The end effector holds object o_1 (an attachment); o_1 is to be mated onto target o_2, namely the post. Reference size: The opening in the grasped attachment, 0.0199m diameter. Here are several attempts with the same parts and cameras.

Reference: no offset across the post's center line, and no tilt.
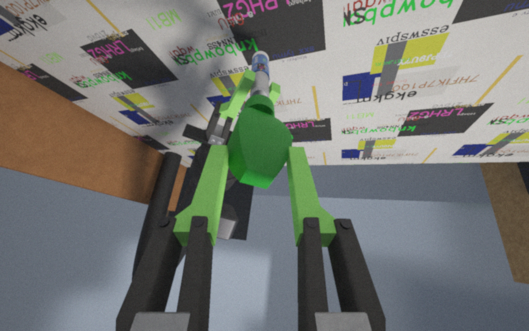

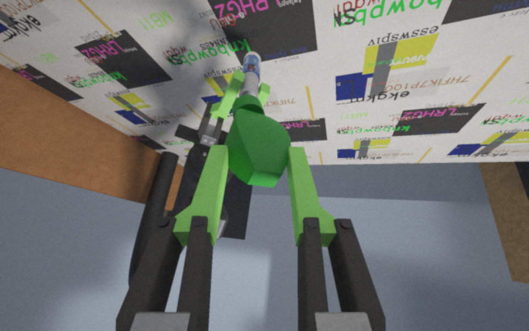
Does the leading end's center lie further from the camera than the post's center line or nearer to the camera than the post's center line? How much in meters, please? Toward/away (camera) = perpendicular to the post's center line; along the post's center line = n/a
nearer, 0.0017 m

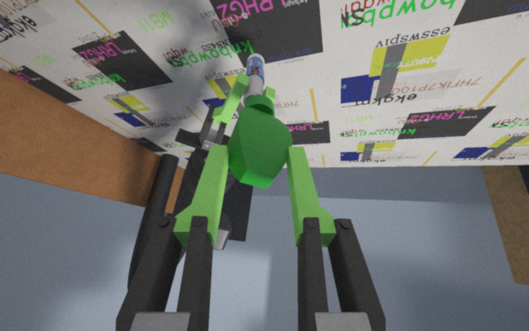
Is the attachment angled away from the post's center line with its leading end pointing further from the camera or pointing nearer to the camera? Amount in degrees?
0°

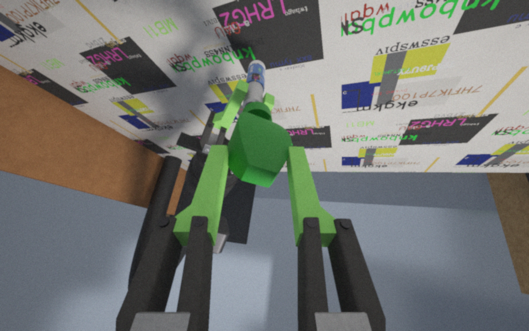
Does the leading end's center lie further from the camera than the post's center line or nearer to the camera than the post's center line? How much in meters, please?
further, 0.0008 m
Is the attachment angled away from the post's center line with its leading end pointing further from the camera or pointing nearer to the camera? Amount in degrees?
further, 6°

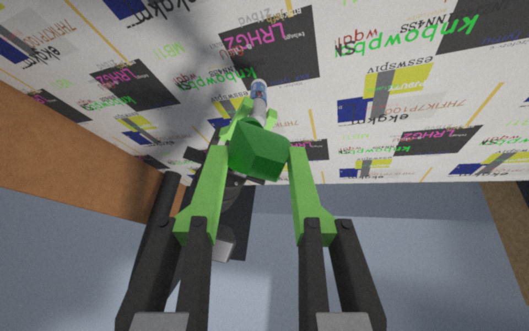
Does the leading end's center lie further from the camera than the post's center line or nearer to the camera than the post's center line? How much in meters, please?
nearer, 0.0002 m
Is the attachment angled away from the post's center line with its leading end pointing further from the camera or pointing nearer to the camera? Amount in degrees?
further, 16°

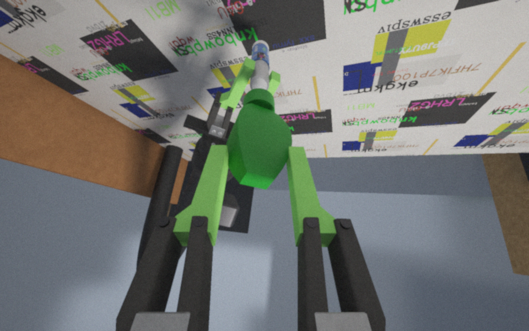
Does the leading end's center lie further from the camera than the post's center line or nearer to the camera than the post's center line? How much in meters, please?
0.0000 m
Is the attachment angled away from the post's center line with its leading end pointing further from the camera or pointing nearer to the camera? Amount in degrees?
nearer, 5°

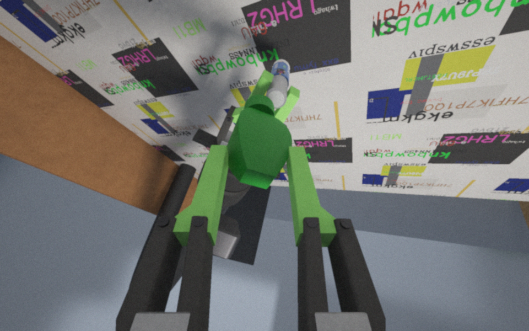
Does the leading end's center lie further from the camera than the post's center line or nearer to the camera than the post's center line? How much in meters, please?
further, 0.0102 m
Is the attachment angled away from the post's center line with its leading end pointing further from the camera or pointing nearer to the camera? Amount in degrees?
nearer, 5°

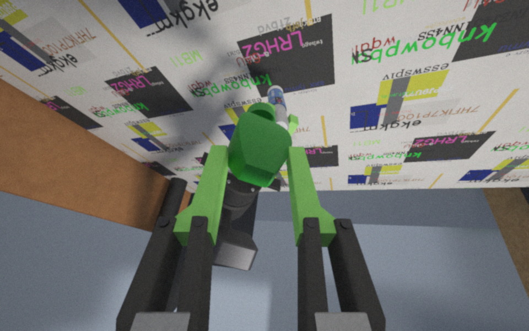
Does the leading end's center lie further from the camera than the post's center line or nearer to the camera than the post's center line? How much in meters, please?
nearer, 0.0192 m
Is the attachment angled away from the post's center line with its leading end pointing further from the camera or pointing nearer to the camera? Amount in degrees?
0°
